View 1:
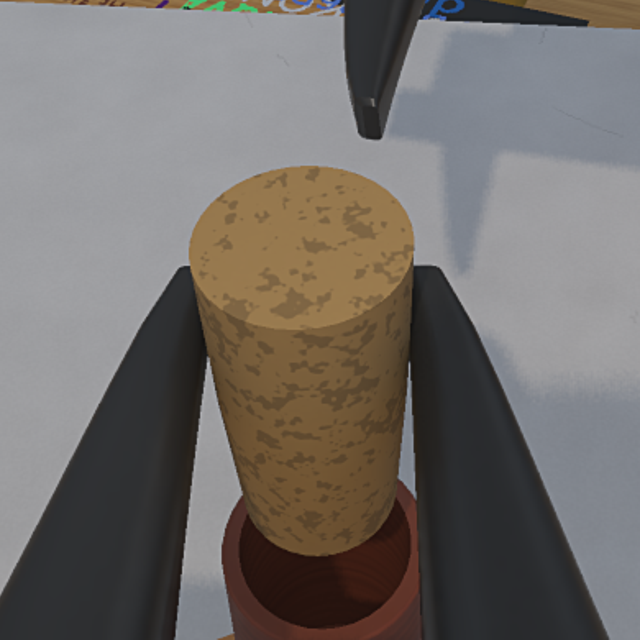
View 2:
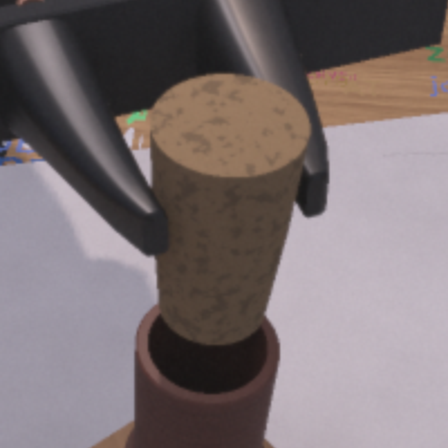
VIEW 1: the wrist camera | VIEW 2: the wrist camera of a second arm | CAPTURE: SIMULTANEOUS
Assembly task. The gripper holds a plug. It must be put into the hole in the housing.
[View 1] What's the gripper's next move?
It's lined up and straight, so slide it straight in.
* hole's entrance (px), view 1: [325, 541]
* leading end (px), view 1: [320, 481]
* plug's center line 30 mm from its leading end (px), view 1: [306, 296]
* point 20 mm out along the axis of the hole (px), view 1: [316, 434]
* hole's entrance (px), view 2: [207, 343]
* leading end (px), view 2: [212, 301]
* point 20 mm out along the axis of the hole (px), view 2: [215, 266]
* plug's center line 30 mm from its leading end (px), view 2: [225, 164]
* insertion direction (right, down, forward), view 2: [0.04, 0.69, 0.72]
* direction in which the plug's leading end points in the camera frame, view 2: [0.04, 0.69, 0.72]
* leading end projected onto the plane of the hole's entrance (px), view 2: [207, 344]
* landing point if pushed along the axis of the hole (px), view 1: [325, 540]
